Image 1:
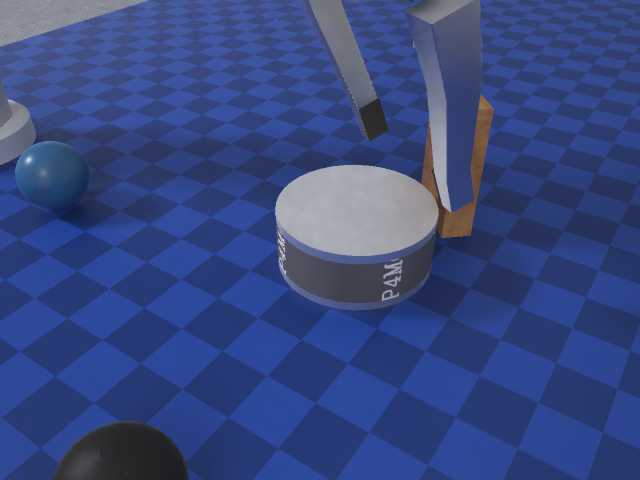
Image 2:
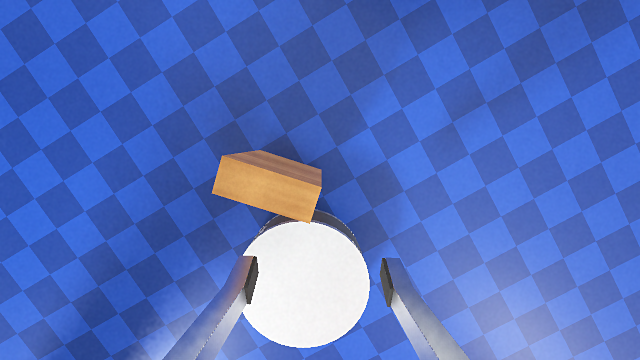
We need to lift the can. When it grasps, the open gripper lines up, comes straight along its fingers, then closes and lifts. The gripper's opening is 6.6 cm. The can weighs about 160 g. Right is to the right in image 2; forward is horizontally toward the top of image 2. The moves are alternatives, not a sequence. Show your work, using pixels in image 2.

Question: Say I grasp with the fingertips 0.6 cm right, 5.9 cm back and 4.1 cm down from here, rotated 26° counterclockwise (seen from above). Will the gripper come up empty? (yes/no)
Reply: Open fingertips: [285, 337] and [370, 300]
Their height above the table: 1.8 cm
Way in: clear.
The fingers overlap it by 1.8 cm from their tips.
They meet a corner or a slope.
That's too steep for friction to hold.
Answer: yes

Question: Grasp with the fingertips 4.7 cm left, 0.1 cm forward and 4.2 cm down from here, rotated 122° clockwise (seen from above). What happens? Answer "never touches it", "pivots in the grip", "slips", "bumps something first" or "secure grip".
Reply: Open fingertips: [226, 276] and [276, 198]
Their height above the table: 1.7 cm
Way in: a finger hits the tall block at [216, 177].
Answer: bumps something first

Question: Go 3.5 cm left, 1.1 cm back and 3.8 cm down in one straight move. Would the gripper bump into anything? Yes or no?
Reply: Path of the gripper's tip: [319, 265] to [267, 256]
Height above the table: 5.9 cm to 2.1 cm
After 3.1 cm, a finger hits the can at [353, 268].
Answer: Yes
